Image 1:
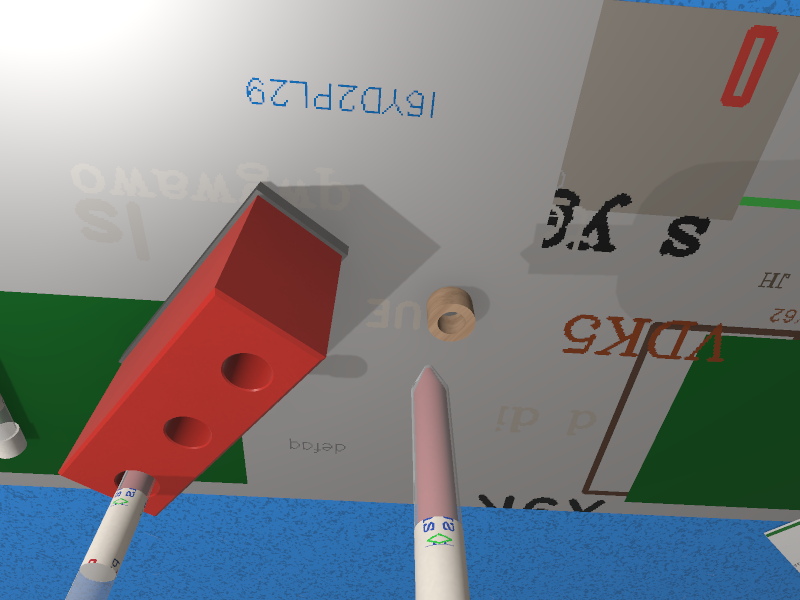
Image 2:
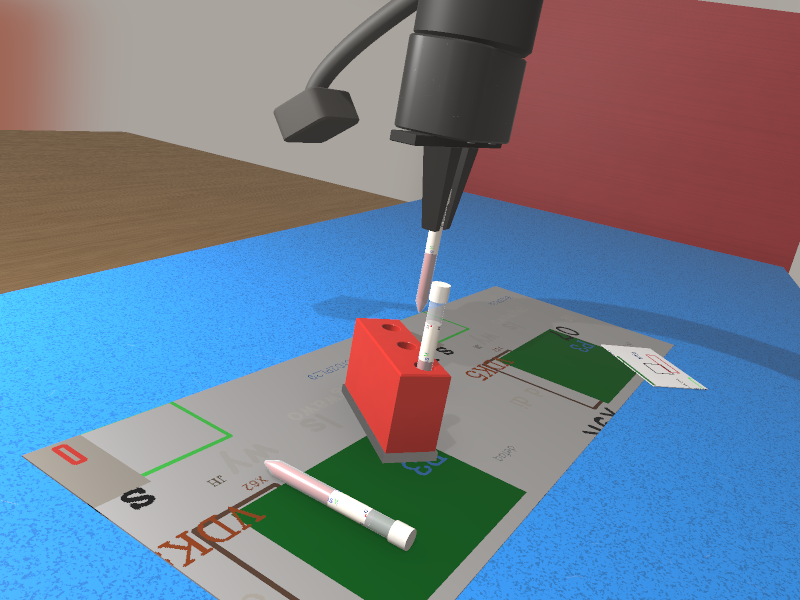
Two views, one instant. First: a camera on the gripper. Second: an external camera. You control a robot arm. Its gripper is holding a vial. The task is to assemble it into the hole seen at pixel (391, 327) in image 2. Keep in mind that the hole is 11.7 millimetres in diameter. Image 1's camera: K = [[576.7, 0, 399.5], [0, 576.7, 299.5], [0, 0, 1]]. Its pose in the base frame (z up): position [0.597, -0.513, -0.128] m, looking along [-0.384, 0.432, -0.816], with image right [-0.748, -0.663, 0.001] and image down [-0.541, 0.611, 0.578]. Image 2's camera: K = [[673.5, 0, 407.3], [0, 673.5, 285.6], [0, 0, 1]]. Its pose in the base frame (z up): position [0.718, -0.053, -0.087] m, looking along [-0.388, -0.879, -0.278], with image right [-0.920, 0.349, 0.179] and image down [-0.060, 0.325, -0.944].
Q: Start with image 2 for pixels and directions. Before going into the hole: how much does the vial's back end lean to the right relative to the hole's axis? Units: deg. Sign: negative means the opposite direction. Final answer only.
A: 0
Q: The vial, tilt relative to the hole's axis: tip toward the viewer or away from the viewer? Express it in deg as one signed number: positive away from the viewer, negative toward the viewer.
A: 0
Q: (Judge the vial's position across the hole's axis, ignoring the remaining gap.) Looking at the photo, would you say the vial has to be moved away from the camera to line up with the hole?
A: No
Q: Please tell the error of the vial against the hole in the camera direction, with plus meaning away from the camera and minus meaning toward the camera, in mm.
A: +39.9 mm
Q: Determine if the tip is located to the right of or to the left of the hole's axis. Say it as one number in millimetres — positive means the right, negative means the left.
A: 16.3
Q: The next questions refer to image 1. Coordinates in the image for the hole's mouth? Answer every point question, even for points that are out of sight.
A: (247, 372)
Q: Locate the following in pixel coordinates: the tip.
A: (428, 368)
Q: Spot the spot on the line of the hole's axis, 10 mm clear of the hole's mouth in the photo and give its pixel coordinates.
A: (237, 403)
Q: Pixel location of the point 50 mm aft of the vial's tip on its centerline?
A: (441, 571)
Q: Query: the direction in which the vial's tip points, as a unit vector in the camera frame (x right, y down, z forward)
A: [0.00, -0.58, 0.82]
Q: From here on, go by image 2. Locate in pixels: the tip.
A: (419, 312)
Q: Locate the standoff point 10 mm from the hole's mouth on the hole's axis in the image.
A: (394, 312)
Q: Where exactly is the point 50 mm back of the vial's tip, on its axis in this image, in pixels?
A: (433, 242)
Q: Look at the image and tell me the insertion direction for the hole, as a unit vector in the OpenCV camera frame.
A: [-0.18, 0.94, 0.28]
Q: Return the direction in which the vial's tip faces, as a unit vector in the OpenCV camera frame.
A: [-0.18, 0.94, 0.28]
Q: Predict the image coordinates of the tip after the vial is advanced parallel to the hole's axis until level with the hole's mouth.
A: (419, 312)
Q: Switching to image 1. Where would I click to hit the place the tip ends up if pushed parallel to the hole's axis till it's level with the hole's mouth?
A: (428, 367)
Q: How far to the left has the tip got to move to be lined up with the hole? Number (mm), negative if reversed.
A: 42.3
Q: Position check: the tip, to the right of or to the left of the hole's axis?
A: right
